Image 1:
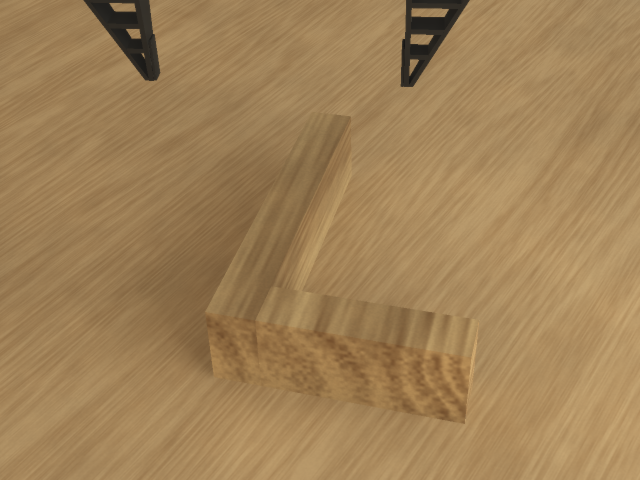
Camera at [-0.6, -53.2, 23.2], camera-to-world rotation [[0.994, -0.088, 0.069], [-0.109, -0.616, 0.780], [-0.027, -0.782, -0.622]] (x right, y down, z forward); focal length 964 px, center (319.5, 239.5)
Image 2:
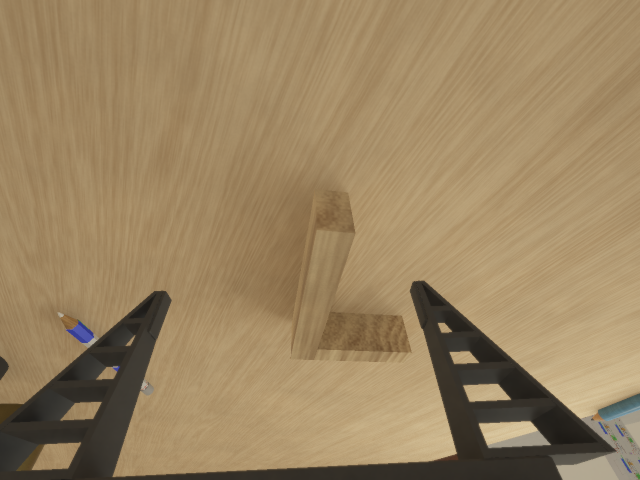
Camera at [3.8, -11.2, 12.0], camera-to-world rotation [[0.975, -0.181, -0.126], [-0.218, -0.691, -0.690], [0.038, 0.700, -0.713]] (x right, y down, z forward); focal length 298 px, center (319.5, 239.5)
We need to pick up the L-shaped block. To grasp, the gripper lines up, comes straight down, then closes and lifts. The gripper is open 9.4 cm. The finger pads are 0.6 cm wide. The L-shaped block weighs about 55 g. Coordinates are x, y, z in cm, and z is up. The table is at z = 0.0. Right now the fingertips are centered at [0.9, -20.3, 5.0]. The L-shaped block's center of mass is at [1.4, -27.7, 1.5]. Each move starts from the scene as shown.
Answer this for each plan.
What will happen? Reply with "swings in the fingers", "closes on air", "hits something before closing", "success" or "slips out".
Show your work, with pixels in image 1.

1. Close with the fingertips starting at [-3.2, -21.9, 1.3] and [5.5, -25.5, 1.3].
Open fingertips: [182, 191] and [417, 227]
Their height above the table: 1.3 cm
Way in: clear.
The fingers overlap it by 1.6 cm from their tips.
Width at the pads: 1.6 cm
Once gripped, the pads press on it head-on.
Weight: about 55 g
Center of mass: [313, 271], 3.9 cm horizontally from the middle of where it's gripped
The pads can hold that.
Answer: success

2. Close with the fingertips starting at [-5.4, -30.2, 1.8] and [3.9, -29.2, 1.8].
Open fingertips: [109, 335] and [392, 287]
Their height above the table: 1.8 cm
Way in: clear.
The fingers overlap it by 1.2 cm from their tips.
Width at the pads: 2.0 cm
Once gripped, the pads press on it about 25° from head-on.
Weight: about 55 g
Center of mass: [313, 271], 3.2 cm horizontally from the middle of where it's gripped
The pads can hold that.
Answer: success

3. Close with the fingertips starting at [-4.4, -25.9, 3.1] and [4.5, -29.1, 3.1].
Open fingertips: [142, 217] and [409, 252]
Their height above the table: 3.1 cm
Way in: clear.
Between the pads: nothing. They close 0.2 cm short of it.
Answer: closes on air

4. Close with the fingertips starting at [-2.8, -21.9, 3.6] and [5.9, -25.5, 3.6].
Open fingertips: [185, 142] and [430, 177]
Their height above the table: 3.6 cm
Way in: clear.
Between the pads: nothing. They close 0.6 cm short of it.
Answer: closes on air

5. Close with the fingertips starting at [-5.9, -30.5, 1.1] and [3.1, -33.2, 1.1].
Open fingertips: [98, 356] and [387, 390]
Their height above the table: 1.1 cm
Way in: a finger hits the L-shaped block at [390, 342].
Answer: hits something before closing
